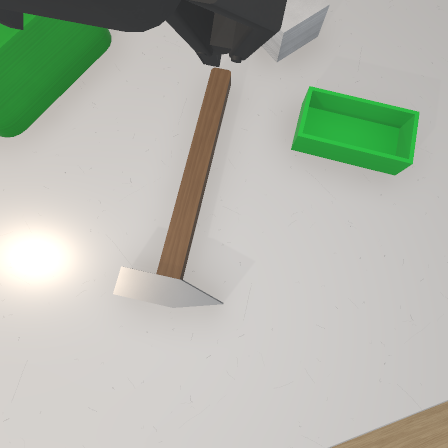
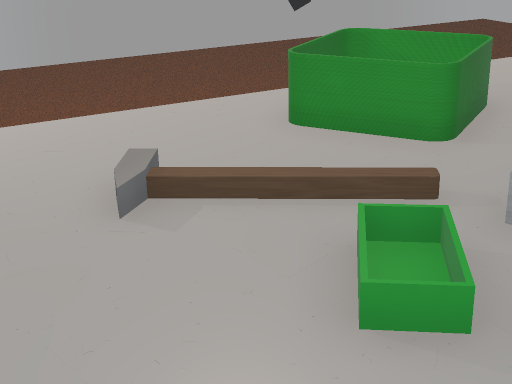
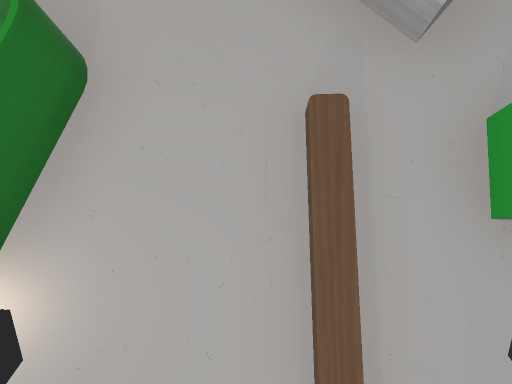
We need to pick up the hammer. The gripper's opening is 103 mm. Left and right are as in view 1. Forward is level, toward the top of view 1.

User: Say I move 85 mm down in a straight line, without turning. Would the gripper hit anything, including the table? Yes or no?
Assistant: No
